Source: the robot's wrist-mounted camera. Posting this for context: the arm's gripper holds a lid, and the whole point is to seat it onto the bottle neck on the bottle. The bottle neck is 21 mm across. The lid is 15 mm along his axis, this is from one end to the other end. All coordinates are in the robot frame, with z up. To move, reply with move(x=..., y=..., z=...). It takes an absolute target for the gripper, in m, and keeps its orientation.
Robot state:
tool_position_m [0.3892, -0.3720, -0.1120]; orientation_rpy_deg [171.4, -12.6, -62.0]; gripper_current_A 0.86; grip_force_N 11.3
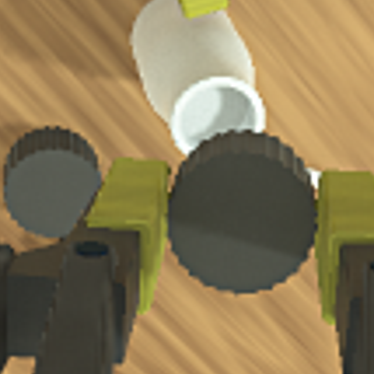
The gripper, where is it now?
[0.3892, -0.3720, -0.1120]

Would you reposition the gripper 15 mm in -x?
move(x=0.3742, y=-0.3720, z=-0.1120)
